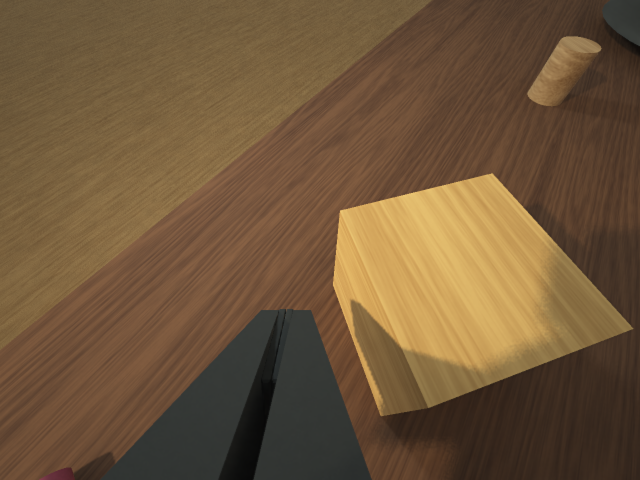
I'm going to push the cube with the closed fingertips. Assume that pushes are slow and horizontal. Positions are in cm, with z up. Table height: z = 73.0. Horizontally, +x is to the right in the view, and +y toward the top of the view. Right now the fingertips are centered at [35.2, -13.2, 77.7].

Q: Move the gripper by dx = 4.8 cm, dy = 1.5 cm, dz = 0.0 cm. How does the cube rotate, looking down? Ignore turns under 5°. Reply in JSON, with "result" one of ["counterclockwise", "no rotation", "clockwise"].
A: {"result": "no rotation"}
